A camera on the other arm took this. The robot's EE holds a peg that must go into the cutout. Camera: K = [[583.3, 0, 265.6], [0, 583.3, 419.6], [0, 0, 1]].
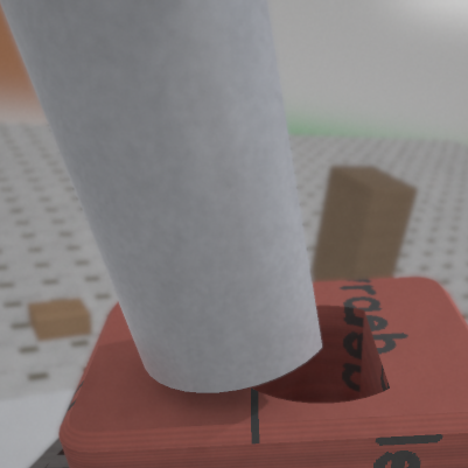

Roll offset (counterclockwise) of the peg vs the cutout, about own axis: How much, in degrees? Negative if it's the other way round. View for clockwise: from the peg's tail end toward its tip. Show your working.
Across its tip, its midline runs from [165, 360] to [304, 305]
Matched to the cutout, that would run from [163, 345] to [312, 318]
So it's rolled about 22° counterclockwise
Answer: 22
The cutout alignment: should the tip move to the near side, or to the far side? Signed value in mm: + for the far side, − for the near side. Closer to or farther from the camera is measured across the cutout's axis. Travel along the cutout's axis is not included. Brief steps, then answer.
Tip at [236, 332], cutout at [320, 348]
Gap along the axis ≈ 4.2 mm
Pushed straight in, it lands at [239, 362]
Its miss has a component of 10.4 px to the near side
Scale that way ≈ 4.11 px/mm
Offset = 10.4 / 4.11 = 2.5 mm
Answer: 2.5
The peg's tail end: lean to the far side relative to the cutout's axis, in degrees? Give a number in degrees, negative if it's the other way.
-2
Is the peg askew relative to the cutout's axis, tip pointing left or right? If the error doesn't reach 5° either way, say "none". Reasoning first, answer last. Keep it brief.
Tip at [236, 332]
30 mm back along its center line: [160, 43]
If it were straight, that would be at [208, 35]
The difference has a component of 47.2 px left
At about 11.21 px/mm, that's 47.2 / 11.21 = 4.2 mm
Its tail end leans asin(4.2 / 30) = 8° that way, so its tip points right
Answer: right
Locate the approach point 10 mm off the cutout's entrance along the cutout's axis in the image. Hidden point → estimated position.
[321, 274]
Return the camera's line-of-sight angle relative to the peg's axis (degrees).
60
